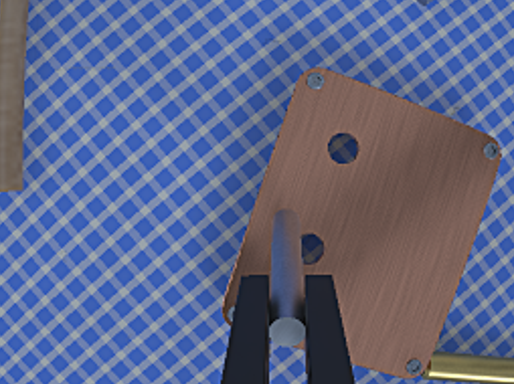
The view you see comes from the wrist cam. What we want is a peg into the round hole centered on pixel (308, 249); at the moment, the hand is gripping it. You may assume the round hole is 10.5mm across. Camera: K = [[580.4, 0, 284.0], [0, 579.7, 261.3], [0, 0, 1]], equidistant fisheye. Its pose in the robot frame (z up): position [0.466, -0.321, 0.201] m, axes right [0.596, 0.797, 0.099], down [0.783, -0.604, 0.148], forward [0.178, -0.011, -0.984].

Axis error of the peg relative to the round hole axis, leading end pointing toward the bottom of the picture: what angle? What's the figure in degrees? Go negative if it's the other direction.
-22
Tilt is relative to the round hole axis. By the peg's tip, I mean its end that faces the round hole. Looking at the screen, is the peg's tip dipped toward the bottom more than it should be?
No
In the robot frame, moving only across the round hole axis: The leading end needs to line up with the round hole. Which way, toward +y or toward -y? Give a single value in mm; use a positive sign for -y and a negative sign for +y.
-1
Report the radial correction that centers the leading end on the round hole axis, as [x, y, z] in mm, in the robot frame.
[12.6, 0.6, 0.0]
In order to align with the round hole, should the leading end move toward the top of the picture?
no
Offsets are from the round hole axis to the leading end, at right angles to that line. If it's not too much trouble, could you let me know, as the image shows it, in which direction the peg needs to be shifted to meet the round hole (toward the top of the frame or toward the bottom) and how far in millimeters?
Toward the bottom of the frame, 10 mm
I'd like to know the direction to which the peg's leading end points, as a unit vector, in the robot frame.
[-0.25, 0.30, -0.92]
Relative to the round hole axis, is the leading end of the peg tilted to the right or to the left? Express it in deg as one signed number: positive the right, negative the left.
5
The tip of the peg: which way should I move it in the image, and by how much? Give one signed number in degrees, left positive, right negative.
5°
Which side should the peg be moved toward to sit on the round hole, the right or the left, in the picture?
right
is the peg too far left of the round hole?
yes
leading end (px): x=286, y=221
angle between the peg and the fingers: 0°
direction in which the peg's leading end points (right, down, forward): [0.00, -0.51, 0.86]
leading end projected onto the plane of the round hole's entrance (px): x=284, y=219
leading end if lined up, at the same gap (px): x=311, y=251
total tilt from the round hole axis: 23°
